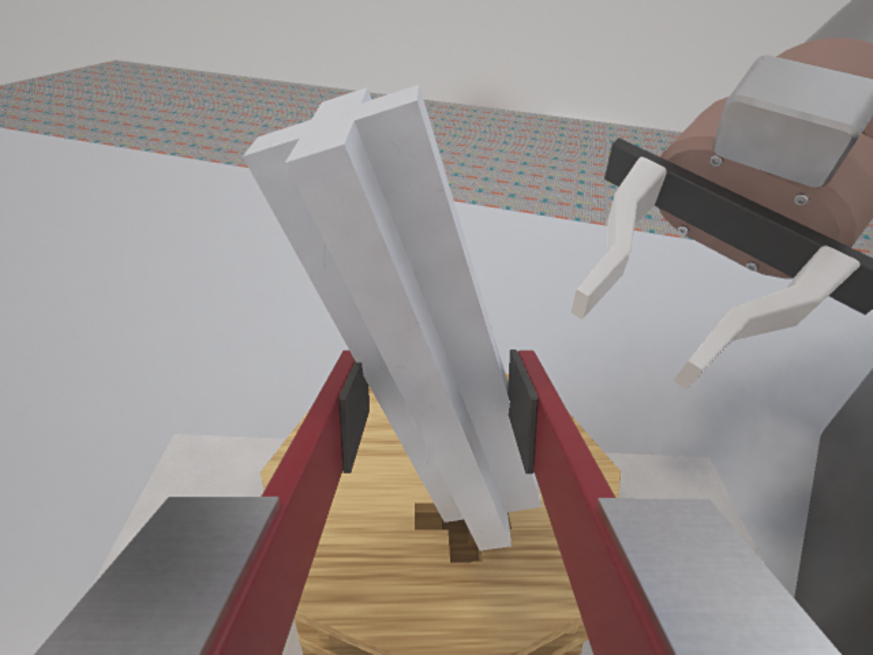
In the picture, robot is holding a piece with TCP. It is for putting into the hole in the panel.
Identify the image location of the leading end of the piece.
[491, 500]
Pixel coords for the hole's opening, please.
[462, 515]
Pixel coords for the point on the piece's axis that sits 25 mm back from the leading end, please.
[472, 456]
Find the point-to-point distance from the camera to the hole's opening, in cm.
18.4 cm
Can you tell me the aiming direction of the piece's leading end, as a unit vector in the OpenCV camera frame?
[0.29, 0.74, 0.61]
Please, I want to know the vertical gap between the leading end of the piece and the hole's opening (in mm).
10.1
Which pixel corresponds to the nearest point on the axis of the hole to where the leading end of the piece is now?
[464, 498]
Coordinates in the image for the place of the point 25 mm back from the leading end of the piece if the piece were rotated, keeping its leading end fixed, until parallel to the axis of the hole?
[501, 452]
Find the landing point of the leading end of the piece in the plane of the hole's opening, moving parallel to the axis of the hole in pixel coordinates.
[487, 518]
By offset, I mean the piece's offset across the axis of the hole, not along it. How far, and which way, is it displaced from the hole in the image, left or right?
8.6 mm right
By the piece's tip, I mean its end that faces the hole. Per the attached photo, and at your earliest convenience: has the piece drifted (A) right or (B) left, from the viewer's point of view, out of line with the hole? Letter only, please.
A
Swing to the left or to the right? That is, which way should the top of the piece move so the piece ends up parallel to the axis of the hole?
right
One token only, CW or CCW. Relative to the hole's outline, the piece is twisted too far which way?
CW
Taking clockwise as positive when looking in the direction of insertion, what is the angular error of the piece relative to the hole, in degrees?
2.8°
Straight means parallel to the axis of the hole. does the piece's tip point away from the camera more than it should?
yes
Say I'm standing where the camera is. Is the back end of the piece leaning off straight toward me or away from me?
Toward
